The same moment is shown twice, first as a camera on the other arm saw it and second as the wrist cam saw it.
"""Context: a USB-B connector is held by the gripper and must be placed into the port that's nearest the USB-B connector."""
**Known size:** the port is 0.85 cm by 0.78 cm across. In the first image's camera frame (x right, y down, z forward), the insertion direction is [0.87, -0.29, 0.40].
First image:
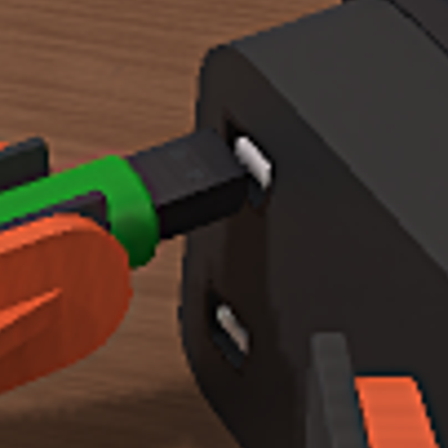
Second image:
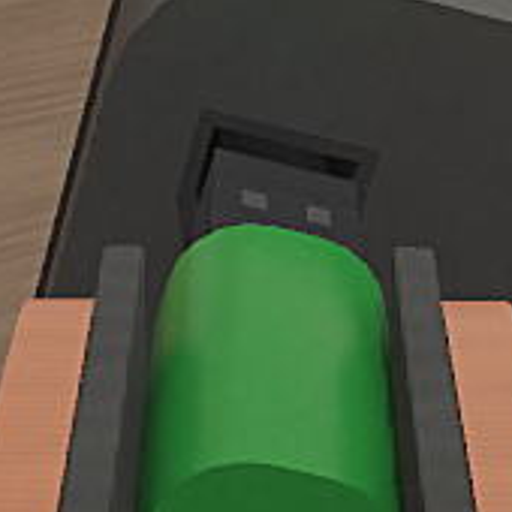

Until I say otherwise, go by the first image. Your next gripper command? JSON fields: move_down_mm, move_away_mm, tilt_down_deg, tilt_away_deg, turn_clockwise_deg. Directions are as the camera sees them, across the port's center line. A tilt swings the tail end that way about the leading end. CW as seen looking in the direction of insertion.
{"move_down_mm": 0.0, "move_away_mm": 0.0, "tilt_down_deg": 0, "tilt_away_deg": 0, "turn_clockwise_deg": 0}
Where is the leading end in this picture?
(229, 172)
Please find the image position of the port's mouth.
(245, 166)
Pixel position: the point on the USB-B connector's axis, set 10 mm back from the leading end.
(149, 202)
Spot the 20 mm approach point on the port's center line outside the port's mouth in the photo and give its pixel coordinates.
(83, 226)
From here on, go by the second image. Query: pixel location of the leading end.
(268, 220)
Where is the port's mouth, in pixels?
(268, 205)
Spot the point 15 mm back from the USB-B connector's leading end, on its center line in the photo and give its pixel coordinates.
(267, 356)
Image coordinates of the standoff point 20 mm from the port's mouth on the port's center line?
(268, 387)
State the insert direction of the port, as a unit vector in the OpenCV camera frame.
[0.01, -0.30, 0.95]
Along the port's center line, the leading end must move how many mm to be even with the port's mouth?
2 mm
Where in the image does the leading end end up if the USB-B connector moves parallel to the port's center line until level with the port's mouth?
(268, 204)
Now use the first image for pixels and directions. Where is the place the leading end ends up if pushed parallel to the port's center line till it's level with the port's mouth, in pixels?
(245, 166)
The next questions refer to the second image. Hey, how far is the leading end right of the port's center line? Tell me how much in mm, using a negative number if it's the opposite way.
0
